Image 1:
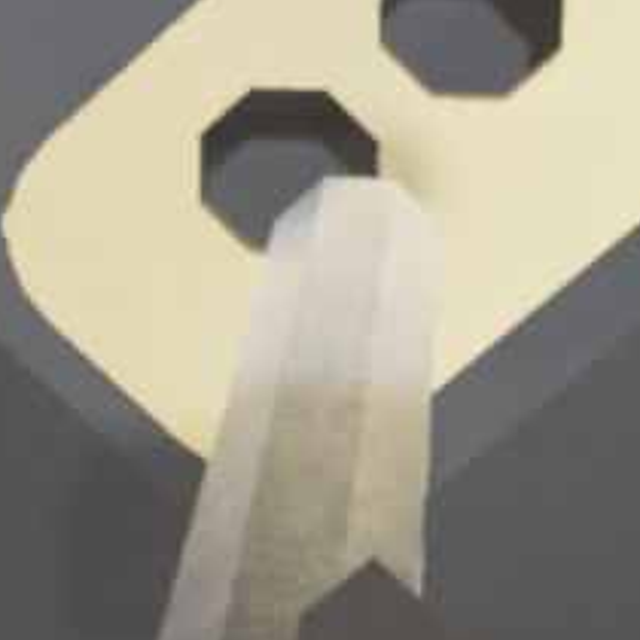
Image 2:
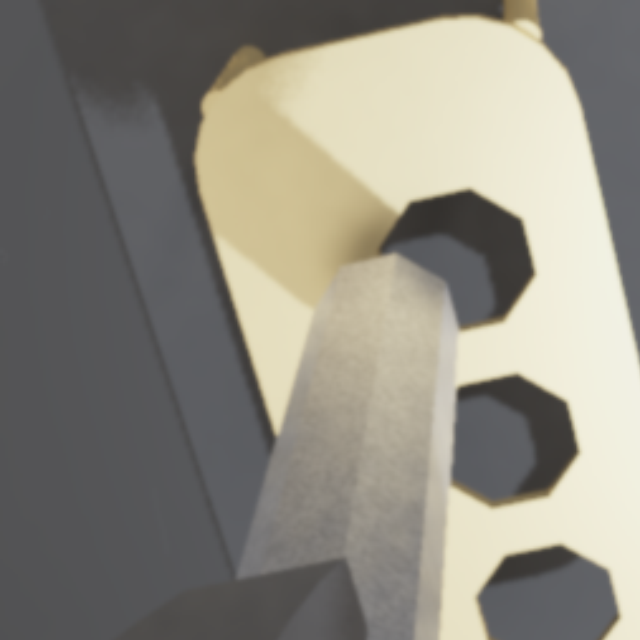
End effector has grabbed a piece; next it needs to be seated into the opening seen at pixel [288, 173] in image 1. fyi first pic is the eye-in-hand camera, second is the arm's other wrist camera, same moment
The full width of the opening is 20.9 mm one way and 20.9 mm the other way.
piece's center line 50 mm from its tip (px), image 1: (317, 498)
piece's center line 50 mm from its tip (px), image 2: (351, 523)

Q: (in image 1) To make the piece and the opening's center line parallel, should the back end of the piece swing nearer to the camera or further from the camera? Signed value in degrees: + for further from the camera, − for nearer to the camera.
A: 0
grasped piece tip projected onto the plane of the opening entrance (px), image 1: (363, 220)
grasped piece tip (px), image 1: (358, 254)
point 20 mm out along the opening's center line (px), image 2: (453, 322)
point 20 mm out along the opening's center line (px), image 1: (268, 244)

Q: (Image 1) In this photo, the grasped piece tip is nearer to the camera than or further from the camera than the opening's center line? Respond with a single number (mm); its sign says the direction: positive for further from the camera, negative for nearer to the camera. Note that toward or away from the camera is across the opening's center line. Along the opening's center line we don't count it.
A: 3.8

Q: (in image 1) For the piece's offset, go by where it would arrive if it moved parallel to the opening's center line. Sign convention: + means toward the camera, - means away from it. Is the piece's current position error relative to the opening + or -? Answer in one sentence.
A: The error is -.
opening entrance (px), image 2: (457, 262)
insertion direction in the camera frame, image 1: [0.00, -0.30, 0.95]
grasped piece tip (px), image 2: (386, 321)
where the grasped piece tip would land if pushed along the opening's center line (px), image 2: (391, 293)

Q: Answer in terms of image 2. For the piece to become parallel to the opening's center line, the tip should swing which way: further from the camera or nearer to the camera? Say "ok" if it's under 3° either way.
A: ok

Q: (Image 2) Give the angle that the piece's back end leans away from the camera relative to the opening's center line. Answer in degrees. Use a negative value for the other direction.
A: 0
